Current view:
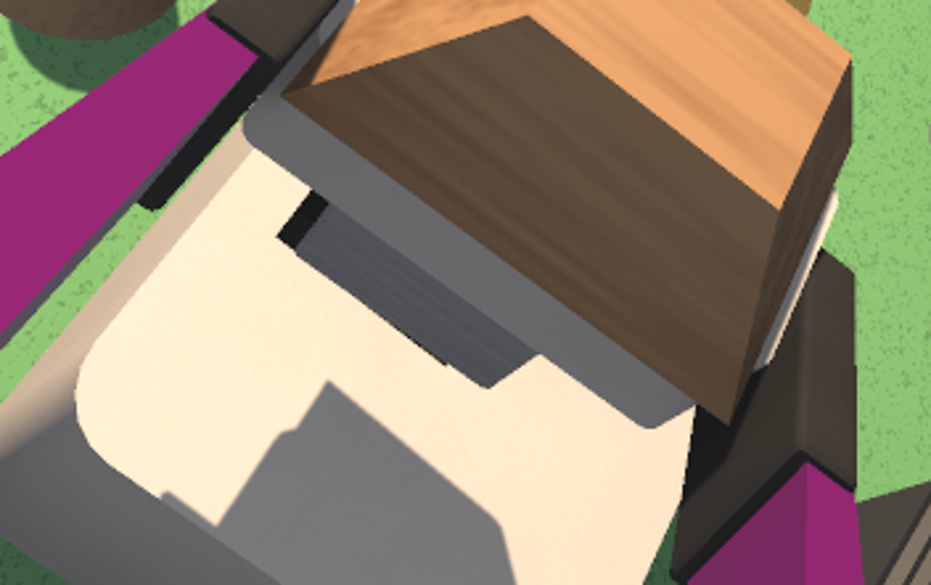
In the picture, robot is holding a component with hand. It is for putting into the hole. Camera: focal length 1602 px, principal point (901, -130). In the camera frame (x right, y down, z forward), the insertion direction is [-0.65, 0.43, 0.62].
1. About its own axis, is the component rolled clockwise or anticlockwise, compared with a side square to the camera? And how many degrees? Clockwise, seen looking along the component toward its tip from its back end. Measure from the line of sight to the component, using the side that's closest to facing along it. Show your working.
Across its tip, its midline runs from (332, 207) to (510, 336)
Square to the camera, that would run from (351, 188) to (494, 356)
So it's rolled about 15° anticlockwise
Final answer: anticlockwise, 15°
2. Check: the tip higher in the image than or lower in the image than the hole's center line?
lower
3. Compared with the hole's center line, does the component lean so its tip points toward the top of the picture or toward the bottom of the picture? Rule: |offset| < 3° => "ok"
down
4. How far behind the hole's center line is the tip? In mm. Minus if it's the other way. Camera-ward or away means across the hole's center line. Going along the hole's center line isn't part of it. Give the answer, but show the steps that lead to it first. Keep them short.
Tip at (422, 272), hole at (395, 253)
Gap along the axis ≈ 23.8 mm
Pushed straight in, it lands at (334, 325)
Its miss has a component of 89.0 px toward the viewer
Scale that way ≈ 7.45 px/mm
Offset = 89.0 / 7.45 = 11.9 mm
Final answer: -11.9
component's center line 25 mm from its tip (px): (520, 190)
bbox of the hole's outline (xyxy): [275, 143, 505, 367]
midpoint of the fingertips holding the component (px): (559, 145)
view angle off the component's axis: 30°
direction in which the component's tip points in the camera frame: [-0.60, 0.51, 0.62]
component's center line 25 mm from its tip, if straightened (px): (532, 207)
